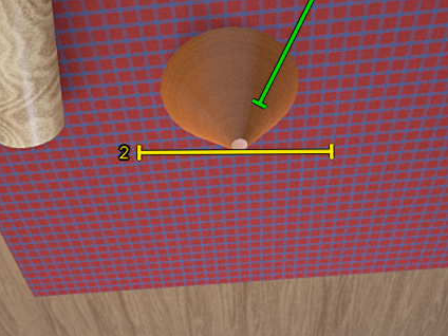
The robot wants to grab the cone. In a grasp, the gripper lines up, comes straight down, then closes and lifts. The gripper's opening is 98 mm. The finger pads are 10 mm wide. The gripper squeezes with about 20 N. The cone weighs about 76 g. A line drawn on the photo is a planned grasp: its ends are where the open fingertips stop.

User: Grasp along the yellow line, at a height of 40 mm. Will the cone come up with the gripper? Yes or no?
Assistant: No
